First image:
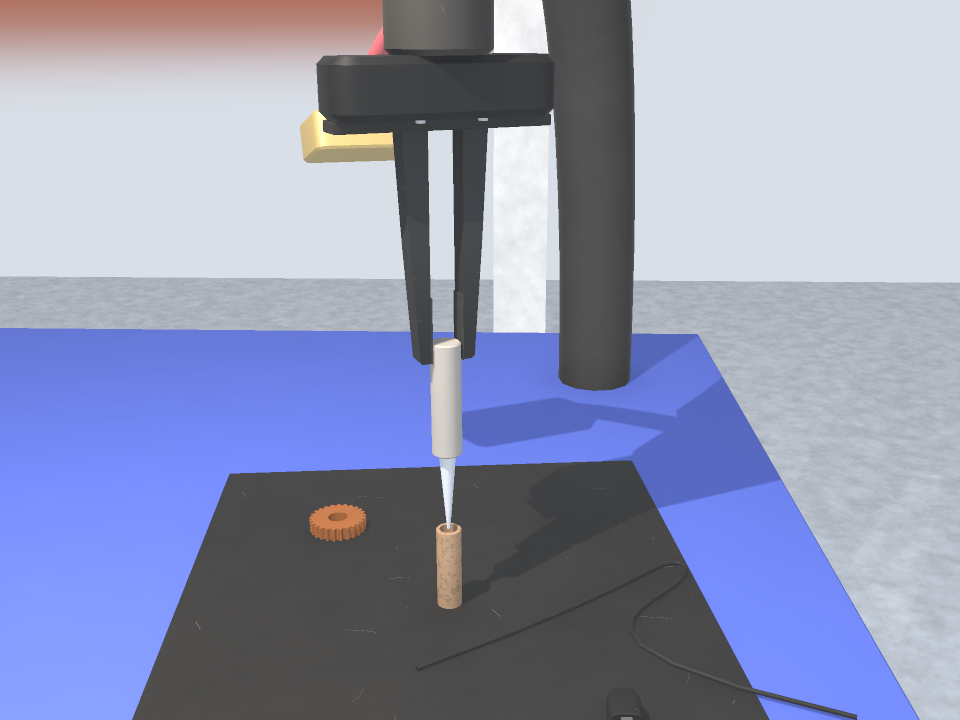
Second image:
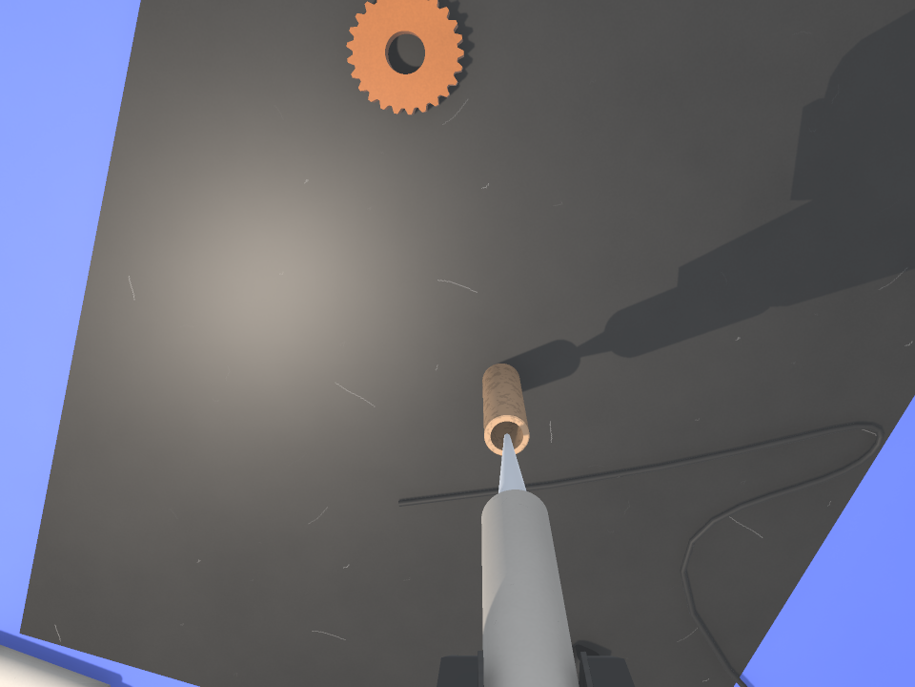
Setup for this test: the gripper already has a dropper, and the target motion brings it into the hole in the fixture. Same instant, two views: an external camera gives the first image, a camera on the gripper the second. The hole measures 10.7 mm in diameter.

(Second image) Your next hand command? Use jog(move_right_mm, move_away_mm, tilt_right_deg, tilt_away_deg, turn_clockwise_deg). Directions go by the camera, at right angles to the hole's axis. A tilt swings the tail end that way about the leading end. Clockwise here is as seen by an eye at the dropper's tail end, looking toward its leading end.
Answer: jog(-0.1, 0.0, 0, 0, 0)
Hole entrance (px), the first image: [448, 528]
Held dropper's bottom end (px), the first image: [448, 528]
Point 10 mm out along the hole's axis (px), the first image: [448, 512]
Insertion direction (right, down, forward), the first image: [0.00, 0.95, 0.31]
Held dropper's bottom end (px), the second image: [507, 436]
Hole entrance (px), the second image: [506, 436]
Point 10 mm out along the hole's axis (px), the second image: [508, 450]
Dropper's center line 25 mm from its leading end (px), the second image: [510, 474]
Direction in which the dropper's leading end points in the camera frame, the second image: [0.03, -0.31, 0.95]
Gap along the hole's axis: 0.2 mm
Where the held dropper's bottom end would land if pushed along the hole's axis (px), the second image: [507, 436]
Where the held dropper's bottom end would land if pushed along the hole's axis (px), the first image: [448, 528]
